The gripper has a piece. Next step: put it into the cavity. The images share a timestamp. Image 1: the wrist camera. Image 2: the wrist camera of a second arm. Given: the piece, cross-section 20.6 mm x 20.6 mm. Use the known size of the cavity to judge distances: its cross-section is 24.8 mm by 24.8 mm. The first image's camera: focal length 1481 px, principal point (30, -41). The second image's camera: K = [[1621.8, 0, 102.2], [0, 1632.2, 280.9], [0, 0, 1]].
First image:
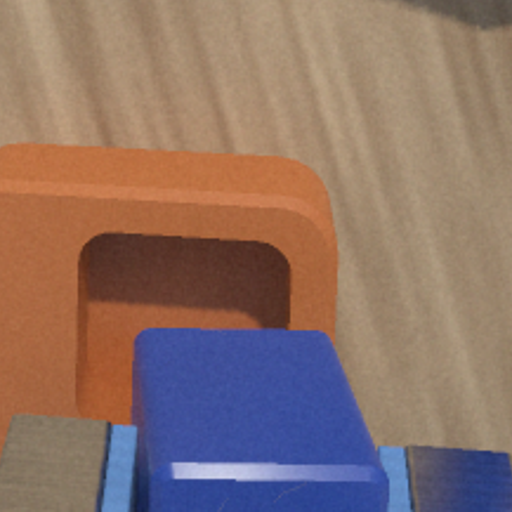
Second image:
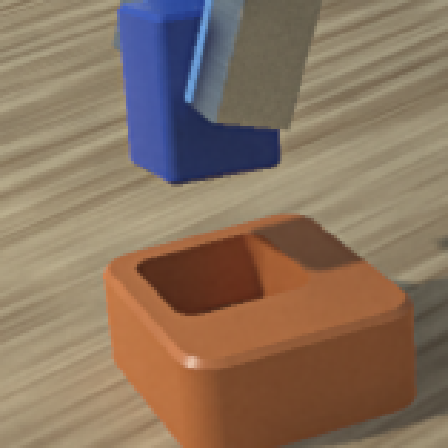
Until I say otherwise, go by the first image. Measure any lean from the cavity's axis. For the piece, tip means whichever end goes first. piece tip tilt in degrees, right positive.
-8
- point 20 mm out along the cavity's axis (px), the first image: (172, 412)
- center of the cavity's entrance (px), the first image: (181, 338)
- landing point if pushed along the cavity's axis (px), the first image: (230, 350)
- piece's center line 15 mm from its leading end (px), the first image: (247, 495)
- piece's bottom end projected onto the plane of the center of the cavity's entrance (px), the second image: (213, 258)
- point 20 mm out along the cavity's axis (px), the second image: (211, 164)
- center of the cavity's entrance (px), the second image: (221, 272)

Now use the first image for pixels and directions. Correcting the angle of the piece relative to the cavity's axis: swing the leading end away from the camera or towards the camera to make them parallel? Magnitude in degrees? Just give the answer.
away, 4°

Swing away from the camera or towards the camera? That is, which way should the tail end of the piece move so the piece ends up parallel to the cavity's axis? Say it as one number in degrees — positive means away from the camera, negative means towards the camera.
-4
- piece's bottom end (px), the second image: (204, 165)
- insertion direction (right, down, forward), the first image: [0.15, -0.13, 0.98]

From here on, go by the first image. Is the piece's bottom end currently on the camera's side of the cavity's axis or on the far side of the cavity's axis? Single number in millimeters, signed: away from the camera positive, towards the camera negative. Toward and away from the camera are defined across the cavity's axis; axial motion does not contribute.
1

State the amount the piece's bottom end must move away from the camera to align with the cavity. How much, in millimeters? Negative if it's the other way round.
-1

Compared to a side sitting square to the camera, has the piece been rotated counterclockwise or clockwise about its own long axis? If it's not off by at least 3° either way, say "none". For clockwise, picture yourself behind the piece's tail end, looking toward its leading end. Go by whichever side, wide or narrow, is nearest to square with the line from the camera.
clockwise
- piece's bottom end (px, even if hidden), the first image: (228, 415)

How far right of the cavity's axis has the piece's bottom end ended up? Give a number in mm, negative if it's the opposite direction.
6

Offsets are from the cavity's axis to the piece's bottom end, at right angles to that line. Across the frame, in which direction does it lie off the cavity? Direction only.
right
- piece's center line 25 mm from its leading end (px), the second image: (193, 18)
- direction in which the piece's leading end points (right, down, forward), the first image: [0.01, -0.21, 0.98]
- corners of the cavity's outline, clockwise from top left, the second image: (129, 263), (257, 230), (318, 282), (182, 320)
